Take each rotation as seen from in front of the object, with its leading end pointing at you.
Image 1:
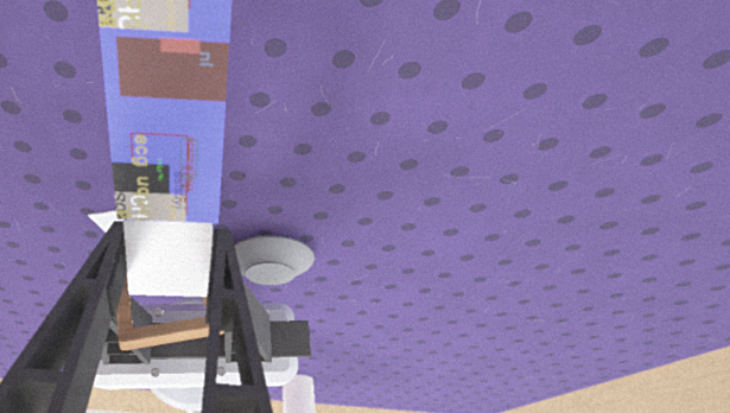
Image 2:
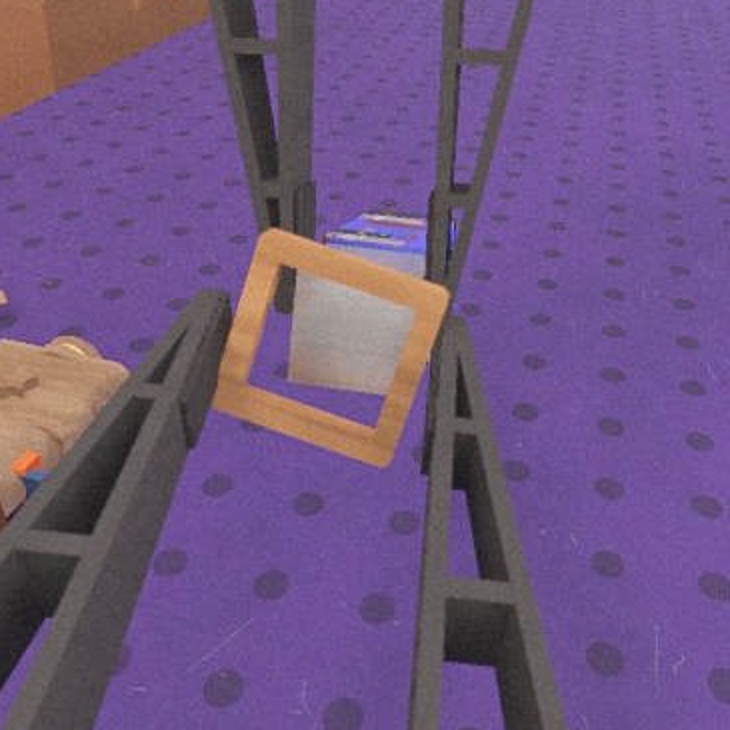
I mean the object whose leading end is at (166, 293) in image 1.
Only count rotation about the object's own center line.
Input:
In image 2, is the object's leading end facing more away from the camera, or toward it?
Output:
away
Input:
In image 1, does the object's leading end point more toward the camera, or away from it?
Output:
toward
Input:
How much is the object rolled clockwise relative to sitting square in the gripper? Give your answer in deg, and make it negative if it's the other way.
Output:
-13
